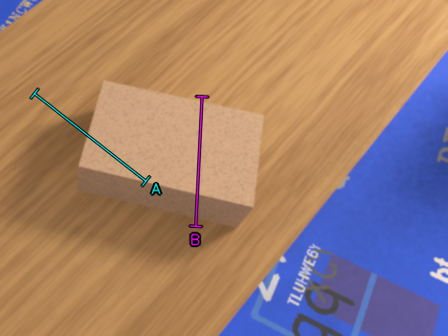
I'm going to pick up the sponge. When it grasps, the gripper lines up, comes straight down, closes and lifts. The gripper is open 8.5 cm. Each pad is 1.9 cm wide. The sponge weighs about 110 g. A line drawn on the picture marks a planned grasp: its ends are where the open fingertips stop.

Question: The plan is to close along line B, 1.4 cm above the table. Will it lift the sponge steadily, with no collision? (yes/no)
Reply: yes
